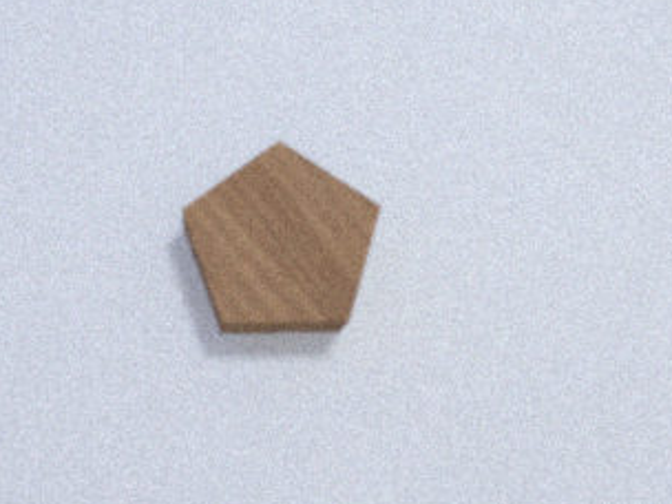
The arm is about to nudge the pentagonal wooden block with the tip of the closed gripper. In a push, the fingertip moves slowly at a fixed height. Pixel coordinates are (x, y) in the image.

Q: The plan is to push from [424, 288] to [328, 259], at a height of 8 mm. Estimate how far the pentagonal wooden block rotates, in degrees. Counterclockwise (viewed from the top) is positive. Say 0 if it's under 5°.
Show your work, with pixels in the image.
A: In the image, it goes mostly left.
The center of mass is at [279, 246].
The push's line passes through the center of mass.
Pushing left, through the center of mass, slides it with almost no turn.
Answer: 0
